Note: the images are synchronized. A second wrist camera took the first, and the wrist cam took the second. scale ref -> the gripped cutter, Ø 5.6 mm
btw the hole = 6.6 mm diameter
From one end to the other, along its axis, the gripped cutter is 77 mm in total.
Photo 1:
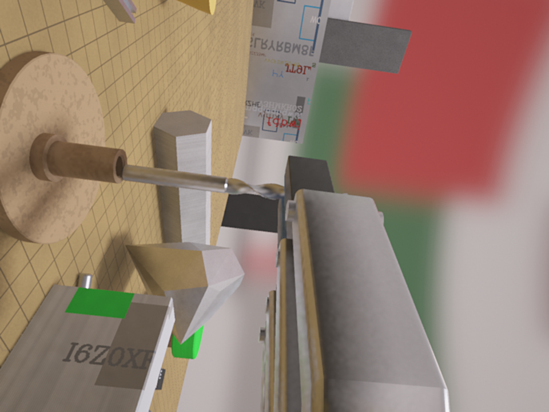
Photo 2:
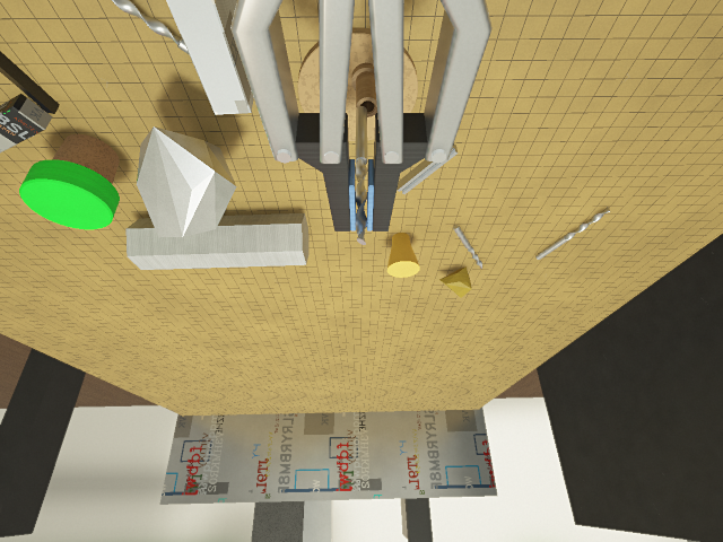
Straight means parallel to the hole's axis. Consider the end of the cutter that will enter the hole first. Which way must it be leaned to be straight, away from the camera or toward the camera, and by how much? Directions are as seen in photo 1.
Away from the camera, 2°
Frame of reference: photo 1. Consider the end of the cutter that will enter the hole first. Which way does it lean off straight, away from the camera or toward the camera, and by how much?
Toward the camera, 2°
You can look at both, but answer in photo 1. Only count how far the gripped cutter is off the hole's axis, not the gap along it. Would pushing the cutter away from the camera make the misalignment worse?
Yes
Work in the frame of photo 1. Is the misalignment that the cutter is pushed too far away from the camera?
Yes
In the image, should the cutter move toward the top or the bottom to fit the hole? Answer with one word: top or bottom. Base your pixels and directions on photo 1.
top
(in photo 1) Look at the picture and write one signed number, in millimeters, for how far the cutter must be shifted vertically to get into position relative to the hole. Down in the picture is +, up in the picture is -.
-1.8 mm
